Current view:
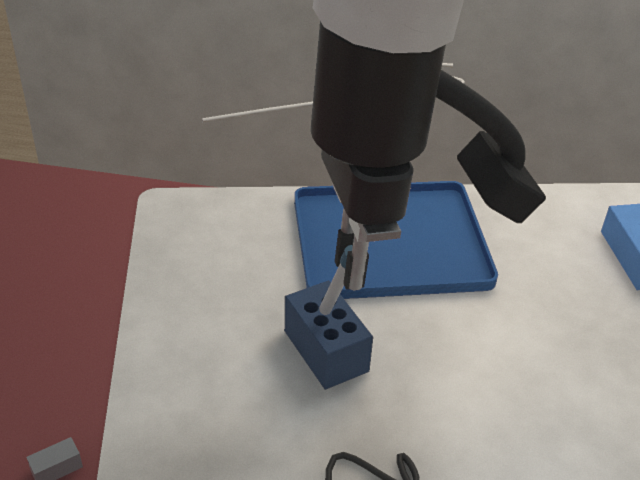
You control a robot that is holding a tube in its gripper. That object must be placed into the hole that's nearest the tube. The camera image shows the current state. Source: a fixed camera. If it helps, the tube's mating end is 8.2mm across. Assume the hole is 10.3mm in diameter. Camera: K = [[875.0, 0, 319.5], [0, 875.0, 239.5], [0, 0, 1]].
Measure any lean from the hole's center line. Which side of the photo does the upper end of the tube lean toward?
The right.
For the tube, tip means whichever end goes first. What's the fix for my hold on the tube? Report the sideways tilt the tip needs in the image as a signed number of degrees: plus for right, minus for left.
11.3°
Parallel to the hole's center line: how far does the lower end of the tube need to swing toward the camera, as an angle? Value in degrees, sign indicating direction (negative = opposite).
+15.8
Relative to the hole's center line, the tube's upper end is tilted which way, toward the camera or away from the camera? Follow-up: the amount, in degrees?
Toward, 15.8°
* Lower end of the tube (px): x=324, y=310
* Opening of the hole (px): x=321, y=320
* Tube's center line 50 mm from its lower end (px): x=342, y=273
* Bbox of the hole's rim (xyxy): [313, 315, 328, 325]
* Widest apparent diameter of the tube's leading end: 11 px
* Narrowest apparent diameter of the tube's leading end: 9 px
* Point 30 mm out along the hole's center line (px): x=322, y=288
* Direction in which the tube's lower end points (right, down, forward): [-0.22, 0.52, 0.82]
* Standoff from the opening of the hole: 9.6 mm
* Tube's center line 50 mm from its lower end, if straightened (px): x=328, y=255
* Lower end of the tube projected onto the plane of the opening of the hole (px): x=324, y=319
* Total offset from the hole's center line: 2.4 mm
